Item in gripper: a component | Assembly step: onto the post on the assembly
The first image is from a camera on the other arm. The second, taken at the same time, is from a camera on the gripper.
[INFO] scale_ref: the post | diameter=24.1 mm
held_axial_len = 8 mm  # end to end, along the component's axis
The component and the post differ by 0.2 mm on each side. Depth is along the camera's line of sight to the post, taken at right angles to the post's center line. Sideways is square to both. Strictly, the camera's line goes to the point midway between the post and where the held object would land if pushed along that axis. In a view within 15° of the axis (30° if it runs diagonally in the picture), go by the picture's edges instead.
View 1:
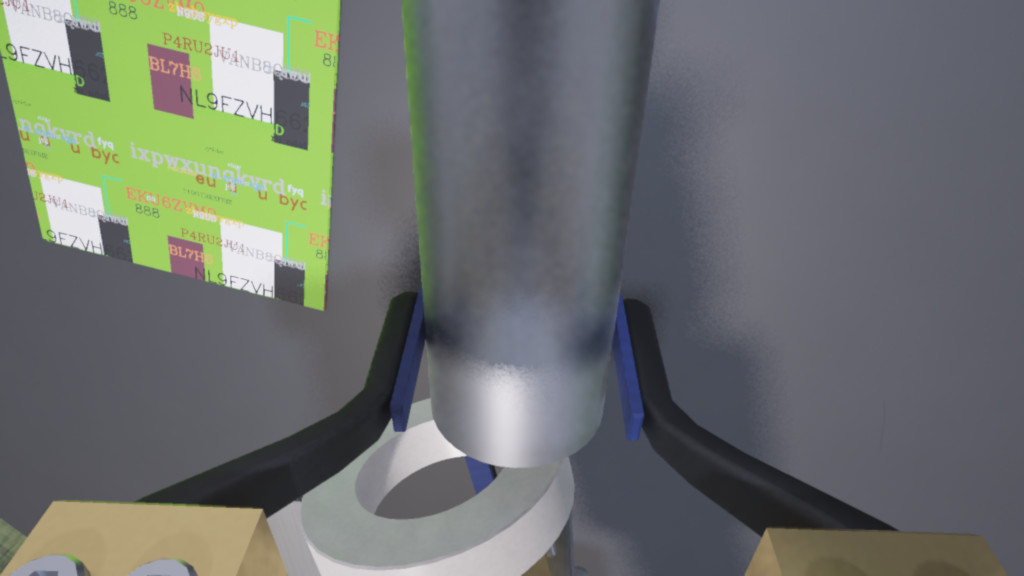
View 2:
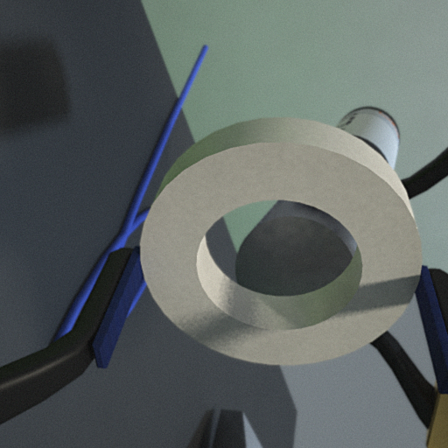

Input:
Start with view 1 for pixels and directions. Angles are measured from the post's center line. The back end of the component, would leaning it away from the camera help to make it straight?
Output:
Yes

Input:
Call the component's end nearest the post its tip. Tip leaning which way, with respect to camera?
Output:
Away from the camera.

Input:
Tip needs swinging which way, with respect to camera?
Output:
Toward the camera.

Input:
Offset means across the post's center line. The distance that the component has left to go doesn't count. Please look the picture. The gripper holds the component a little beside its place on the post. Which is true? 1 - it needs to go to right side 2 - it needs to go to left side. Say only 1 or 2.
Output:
1

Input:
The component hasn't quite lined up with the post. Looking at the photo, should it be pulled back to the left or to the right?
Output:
It should be pulled back to the right.

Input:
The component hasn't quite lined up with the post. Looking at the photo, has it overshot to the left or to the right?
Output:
It has overshot to the left.

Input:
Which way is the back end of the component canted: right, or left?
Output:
It's canted right.

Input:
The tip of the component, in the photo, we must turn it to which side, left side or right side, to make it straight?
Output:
right

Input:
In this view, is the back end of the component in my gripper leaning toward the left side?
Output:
No

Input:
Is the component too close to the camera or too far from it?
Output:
Too far

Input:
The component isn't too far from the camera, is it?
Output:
Yes, it is.
